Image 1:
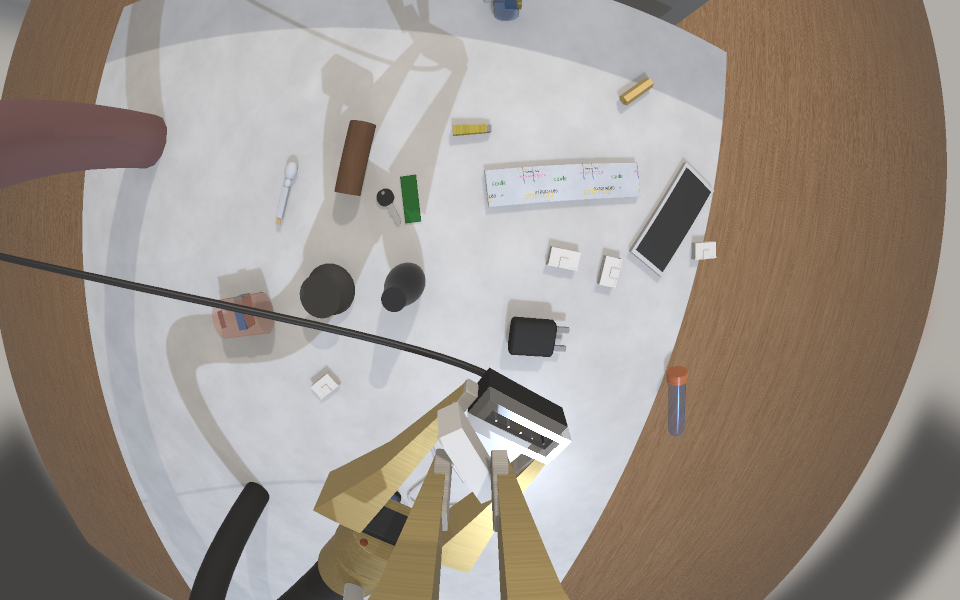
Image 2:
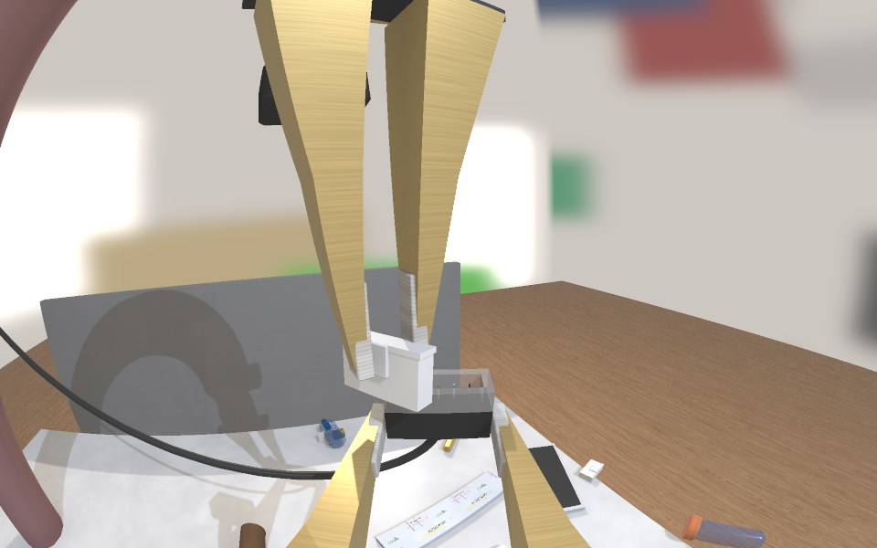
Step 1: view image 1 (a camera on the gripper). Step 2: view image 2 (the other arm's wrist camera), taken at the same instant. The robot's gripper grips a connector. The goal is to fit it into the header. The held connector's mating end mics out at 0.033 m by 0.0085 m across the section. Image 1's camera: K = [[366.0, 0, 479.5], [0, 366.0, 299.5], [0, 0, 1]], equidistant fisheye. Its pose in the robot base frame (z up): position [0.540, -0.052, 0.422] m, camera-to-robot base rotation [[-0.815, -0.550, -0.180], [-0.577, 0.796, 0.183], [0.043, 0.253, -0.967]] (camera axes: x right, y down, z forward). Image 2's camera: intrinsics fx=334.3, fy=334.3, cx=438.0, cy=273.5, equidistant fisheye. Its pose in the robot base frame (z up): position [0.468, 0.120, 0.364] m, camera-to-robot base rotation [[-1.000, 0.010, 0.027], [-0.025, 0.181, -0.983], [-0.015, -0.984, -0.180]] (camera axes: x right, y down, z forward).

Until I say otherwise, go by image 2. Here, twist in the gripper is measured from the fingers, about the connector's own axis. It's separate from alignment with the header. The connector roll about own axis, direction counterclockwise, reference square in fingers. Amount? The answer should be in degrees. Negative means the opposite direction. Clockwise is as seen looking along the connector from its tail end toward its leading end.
26

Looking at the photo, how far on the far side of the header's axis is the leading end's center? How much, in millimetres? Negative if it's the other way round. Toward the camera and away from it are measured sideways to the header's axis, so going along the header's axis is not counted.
-9.7

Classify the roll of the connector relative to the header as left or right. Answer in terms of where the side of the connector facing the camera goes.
left

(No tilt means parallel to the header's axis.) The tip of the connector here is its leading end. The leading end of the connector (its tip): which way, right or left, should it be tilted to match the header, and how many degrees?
Right, 3°

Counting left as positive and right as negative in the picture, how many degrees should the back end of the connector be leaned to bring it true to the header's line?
3°

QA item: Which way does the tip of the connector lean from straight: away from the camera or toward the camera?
The tip leans 12° toward the camera.

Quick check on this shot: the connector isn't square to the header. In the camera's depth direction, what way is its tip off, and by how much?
Toward the camera, 12°
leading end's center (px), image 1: (466, 437)
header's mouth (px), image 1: (520, 435)
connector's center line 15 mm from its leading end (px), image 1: (470, 460)
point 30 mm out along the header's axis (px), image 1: (527, 492)
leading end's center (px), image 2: (385, 394)
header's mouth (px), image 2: (438, 381)
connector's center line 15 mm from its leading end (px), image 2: (385, 354)
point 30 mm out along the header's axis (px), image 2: (438, 309)
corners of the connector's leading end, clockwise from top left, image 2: (344, 385), (360, 378), (432, 403), (417, 413)
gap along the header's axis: 2.1 mm
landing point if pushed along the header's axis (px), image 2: (386, 399)
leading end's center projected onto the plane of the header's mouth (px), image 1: (466, 434)
